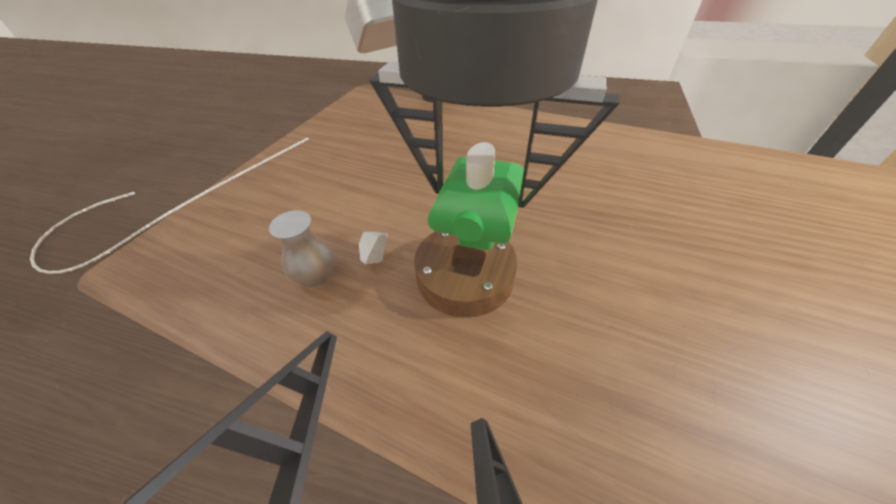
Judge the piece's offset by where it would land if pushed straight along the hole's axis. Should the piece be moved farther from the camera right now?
No
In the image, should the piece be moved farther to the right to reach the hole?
No
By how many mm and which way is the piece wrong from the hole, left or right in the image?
8 mm right
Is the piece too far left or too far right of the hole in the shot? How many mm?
Right, 8 mm
